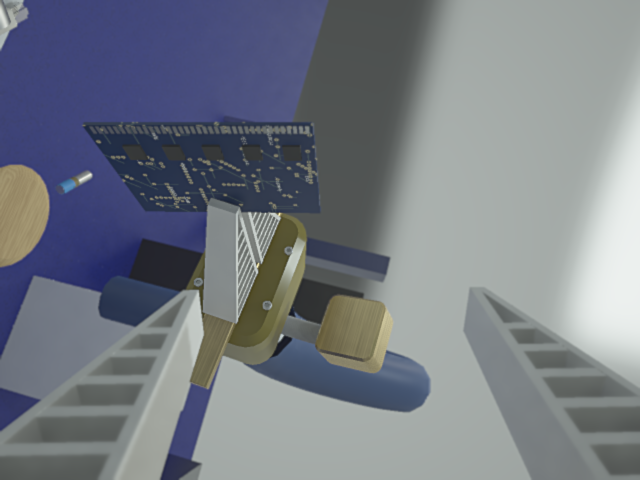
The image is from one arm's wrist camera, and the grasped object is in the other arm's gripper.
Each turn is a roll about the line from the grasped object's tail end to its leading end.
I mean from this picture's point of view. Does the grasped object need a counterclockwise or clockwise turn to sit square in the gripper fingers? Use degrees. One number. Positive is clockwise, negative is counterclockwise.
+16
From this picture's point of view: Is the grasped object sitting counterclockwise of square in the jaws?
Yes
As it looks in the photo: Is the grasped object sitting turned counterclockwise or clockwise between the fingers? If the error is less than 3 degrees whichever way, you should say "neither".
Counterclockwise
